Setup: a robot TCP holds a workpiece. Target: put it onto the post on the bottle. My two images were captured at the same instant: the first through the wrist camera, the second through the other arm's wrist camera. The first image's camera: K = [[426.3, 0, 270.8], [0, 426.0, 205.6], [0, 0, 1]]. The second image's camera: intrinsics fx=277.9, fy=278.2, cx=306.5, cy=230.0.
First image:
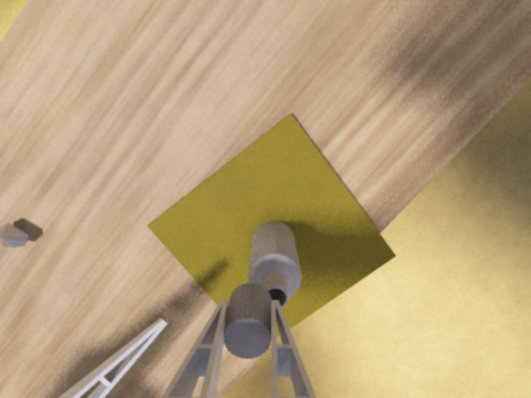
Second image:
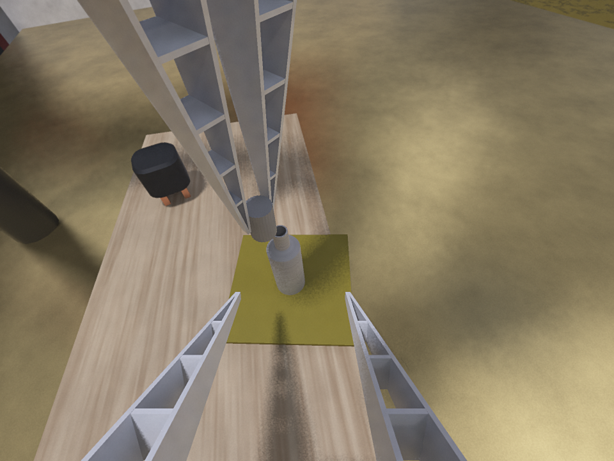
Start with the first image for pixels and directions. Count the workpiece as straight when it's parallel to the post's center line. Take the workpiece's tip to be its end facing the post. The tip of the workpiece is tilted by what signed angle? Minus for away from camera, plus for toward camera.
+4°
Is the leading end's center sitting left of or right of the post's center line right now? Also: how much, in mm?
9.8 mm left
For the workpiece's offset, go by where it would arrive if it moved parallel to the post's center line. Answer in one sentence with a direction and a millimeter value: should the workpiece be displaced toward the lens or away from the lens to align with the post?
It should be displaced 2.4 mm away from the lens.
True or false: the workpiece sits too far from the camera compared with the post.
False
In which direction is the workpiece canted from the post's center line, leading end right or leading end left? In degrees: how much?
0°
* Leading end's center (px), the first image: (250, 301)
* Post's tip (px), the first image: (275, 298)
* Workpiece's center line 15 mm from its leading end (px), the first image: (248, 323)
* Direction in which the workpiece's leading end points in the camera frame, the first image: [0.00, -0.32, 0.95]
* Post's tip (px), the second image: (279, 231)
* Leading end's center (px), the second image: (263, 231)
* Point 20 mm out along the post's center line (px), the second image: (274, 210)
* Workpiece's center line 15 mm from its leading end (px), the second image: (260, 216)
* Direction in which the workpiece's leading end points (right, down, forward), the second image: [0.01, 0.58, 0.82]
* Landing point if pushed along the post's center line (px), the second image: (266, 238)
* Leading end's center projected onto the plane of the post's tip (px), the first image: (251, 292)
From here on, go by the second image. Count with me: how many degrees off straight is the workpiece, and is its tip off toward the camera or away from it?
4 degrees, away from the camera.
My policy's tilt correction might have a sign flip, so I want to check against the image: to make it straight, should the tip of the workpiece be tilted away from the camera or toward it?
The tip should be tilted toward the camera.
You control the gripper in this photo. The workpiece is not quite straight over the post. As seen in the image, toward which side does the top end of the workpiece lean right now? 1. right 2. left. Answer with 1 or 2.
1
